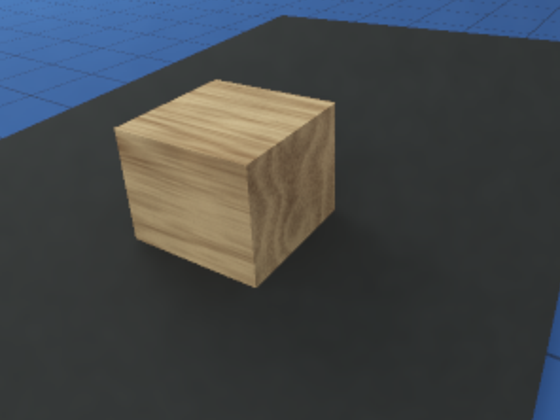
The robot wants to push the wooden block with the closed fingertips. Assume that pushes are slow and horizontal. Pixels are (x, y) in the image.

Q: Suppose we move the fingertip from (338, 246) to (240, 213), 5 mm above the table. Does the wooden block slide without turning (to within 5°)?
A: Yes.
